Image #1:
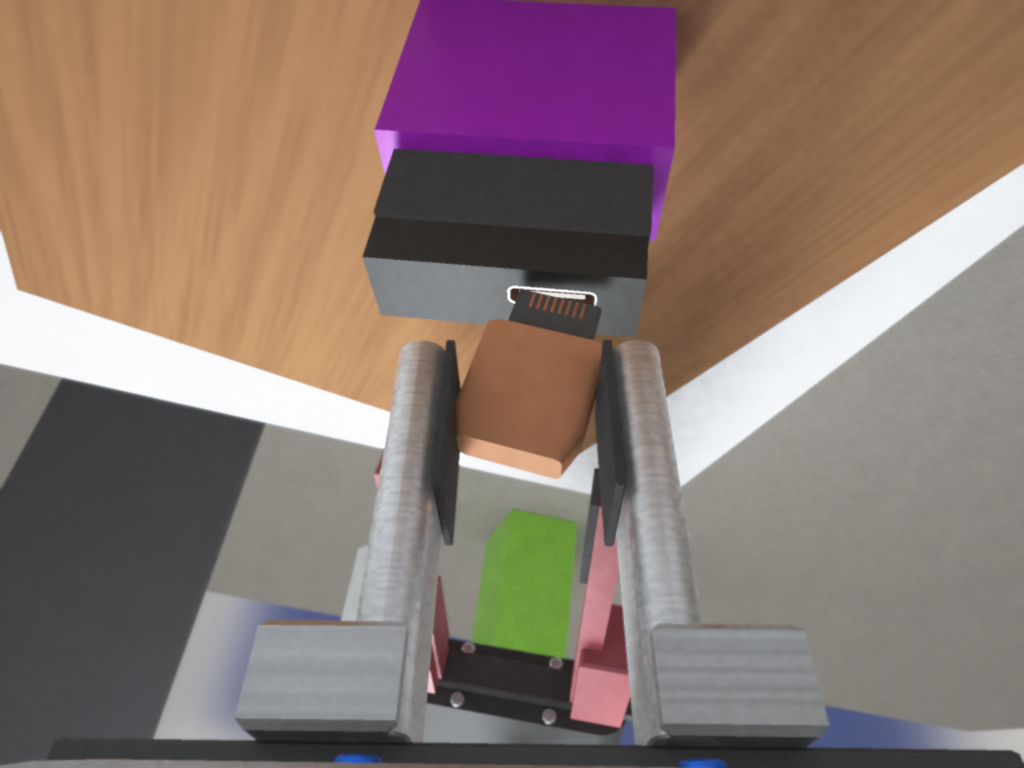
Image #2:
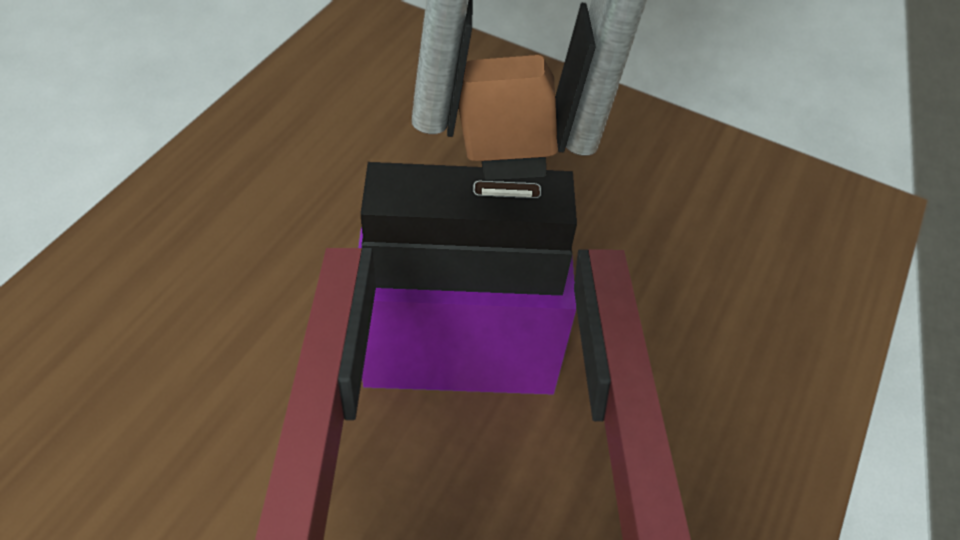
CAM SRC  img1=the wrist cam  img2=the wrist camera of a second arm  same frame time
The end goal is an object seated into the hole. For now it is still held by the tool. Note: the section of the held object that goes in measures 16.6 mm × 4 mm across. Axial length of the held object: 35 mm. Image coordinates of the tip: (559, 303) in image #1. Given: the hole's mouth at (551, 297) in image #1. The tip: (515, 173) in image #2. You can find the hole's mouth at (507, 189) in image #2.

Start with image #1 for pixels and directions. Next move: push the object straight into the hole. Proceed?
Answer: Not yet. Tilt the object's tail end 9 degrees right, pivoting on its tip. Move the object 1.7 mm left and 2.8 mm to the far side. Then slide it straight in.
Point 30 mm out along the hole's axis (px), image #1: (535, 428)
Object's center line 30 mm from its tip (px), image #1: (516, 434)
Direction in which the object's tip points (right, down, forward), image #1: [0.29, -0.82, 0.49]
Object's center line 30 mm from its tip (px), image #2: (505, 84)
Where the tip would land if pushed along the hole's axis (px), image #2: (514, 182)
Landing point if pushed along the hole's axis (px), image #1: (561, 290)
